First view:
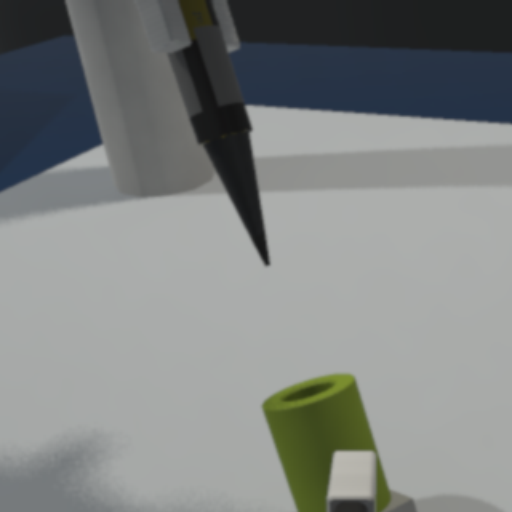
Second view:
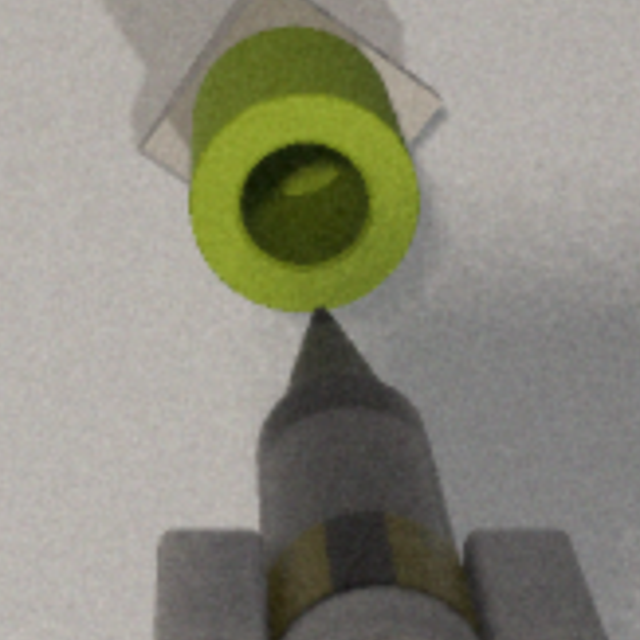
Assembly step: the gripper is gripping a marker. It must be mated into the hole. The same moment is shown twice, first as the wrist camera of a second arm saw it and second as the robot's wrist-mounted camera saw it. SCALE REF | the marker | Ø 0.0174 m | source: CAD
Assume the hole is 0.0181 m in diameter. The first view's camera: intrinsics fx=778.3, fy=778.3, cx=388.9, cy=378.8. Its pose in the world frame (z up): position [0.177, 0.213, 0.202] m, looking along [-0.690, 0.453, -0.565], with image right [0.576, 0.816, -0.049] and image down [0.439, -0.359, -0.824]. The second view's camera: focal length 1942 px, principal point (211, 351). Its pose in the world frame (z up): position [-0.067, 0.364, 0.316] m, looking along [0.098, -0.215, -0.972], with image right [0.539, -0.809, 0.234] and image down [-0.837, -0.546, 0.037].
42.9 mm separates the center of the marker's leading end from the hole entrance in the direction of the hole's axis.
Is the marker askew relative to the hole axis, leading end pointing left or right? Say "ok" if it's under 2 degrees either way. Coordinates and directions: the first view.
ok
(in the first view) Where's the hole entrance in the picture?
(308, 390)
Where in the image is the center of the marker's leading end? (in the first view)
(267, 265)
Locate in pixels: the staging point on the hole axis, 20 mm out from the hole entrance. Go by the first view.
(289, 333)
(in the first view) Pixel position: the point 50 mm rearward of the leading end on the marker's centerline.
(215, 107)
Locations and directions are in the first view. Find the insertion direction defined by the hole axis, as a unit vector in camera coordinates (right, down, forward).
[0.27, 0.93, 0.24]
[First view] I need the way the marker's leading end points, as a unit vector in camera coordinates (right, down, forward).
[0.28, 0.93, 0.24]
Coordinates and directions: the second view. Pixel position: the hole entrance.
(304, 206)
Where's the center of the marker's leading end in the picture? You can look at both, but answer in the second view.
(320, 312)
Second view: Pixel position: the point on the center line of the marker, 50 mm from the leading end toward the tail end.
(349, 495)
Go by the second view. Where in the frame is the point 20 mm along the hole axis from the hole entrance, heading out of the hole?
(311, 251)
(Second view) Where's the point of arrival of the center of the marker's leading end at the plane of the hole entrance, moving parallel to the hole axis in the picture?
(304, 206)
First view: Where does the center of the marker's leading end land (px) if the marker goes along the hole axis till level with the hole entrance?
(308, 390)
